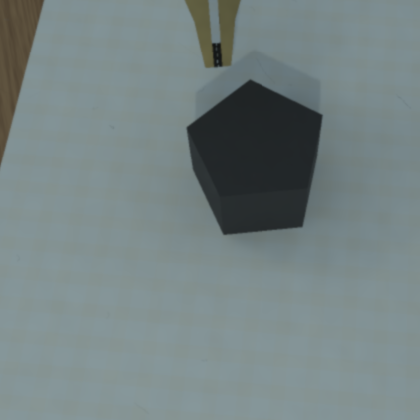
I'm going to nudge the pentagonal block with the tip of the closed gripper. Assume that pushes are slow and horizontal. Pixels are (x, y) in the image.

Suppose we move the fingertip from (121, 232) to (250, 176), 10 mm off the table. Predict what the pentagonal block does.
It slides along with almost no turn.
